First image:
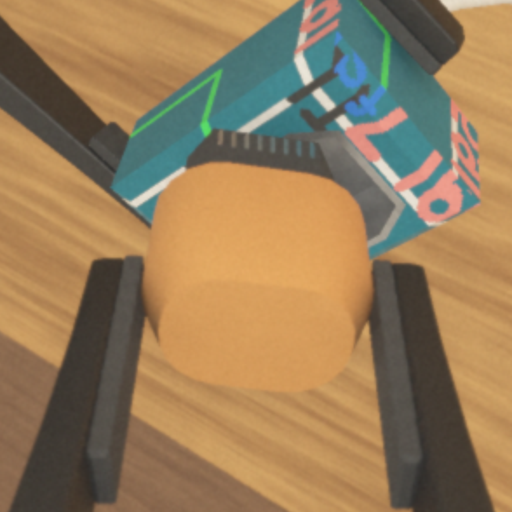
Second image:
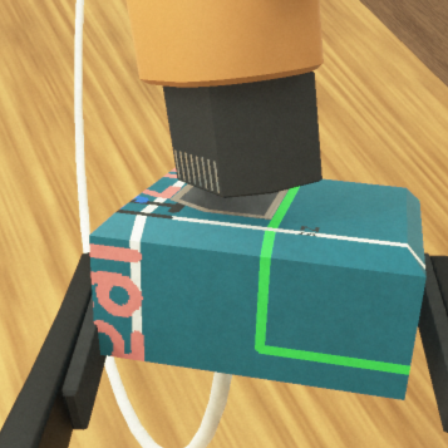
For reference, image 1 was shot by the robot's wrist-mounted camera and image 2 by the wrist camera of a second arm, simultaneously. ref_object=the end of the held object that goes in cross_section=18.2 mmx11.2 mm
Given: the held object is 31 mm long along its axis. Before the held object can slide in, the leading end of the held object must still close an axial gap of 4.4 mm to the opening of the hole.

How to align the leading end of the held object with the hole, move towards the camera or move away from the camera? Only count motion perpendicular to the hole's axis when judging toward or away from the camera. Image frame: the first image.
away
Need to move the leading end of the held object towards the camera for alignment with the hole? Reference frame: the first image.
no
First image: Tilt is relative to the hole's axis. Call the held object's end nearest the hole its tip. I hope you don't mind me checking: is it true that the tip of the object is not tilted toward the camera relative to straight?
Yes
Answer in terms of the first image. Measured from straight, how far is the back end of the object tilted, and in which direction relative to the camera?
7°, toward the camera
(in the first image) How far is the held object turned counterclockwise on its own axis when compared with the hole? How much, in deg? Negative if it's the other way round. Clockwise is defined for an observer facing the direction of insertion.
41
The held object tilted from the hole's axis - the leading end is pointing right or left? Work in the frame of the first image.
left
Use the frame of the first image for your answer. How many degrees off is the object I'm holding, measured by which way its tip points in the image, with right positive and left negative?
-6°
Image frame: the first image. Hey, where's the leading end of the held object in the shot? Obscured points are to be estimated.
[259, 174]
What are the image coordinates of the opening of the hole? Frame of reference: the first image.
[330, 193]
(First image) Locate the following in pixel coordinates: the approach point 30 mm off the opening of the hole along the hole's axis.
[307, 367]
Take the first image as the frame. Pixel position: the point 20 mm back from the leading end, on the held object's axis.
[257, 273]
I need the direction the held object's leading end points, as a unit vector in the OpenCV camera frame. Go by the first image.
[0.01, -0.66, 0.75]
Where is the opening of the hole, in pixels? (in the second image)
[234, 191]
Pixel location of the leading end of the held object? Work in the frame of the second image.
[241, 179]
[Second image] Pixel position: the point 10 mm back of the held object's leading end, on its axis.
[230, 93]
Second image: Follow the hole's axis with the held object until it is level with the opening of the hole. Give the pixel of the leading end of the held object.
[239, 214]
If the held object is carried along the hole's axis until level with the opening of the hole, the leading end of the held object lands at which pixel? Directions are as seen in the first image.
[264, 153]
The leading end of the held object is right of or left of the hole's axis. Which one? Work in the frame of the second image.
right
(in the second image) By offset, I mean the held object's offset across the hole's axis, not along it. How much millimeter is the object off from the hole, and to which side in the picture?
1 mm to the right
